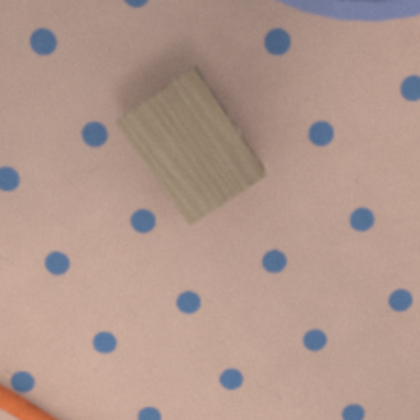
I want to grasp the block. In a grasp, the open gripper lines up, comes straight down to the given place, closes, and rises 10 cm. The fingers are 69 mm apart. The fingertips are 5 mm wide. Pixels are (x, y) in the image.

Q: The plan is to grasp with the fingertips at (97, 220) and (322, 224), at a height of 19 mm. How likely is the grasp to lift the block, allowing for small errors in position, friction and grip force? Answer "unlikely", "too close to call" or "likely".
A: unlikely
